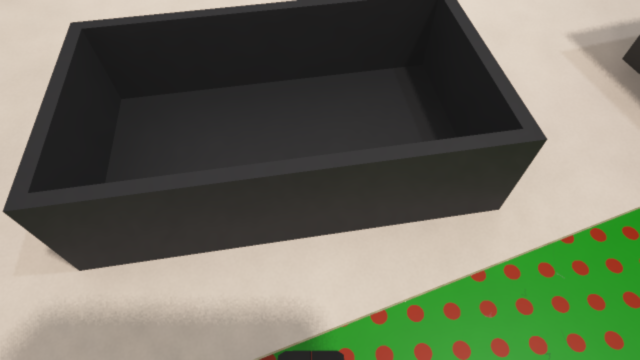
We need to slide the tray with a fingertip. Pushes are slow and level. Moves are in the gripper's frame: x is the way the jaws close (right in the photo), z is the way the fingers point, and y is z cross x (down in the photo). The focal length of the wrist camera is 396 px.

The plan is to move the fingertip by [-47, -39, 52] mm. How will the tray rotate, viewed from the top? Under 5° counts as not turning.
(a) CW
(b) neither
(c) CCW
a

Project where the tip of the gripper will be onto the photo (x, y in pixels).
[163, 137]

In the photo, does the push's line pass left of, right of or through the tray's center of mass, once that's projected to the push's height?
Left of it
